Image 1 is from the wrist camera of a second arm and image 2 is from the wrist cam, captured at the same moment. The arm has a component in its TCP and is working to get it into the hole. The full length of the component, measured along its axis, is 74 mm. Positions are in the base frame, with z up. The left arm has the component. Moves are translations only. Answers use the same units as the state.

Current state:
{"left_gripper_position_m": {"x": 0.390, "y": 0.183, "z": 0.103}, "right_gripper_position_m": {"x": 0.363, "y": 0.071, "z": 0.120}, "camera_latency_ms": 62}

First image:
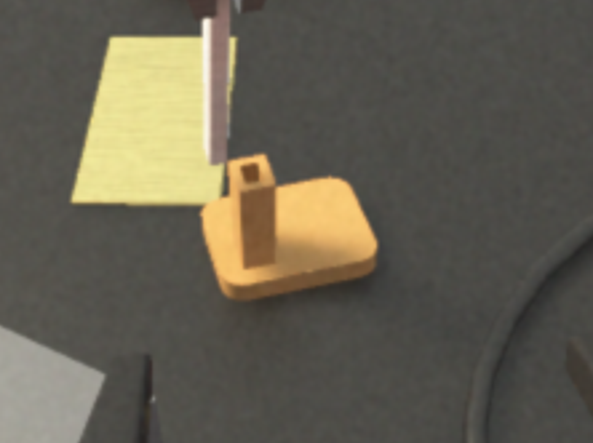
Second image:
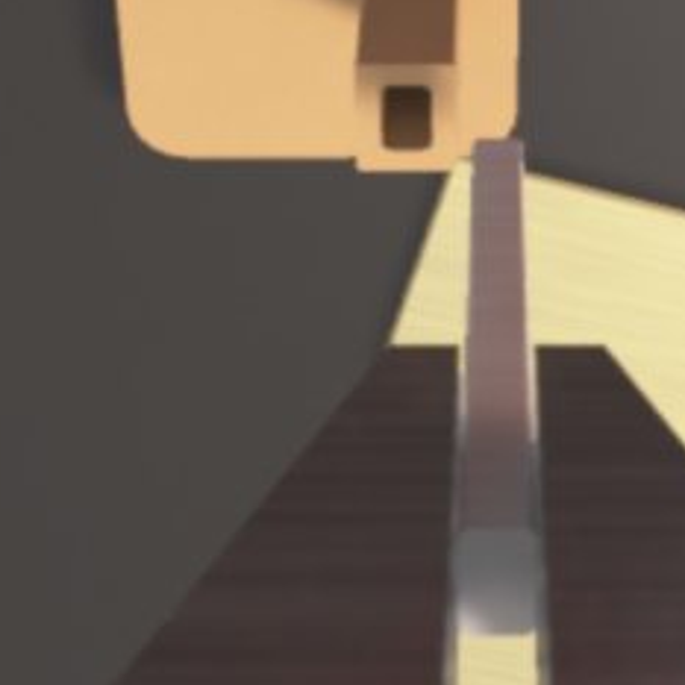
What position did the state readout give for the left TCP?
{"x": 0.390, "y": 0.183, "z": 0.103}

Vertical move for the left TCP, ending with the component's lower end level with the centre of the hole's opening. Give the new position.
{"x": 0.390, "y": 0.183, "z": 0.095}

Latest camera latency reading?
62 ms
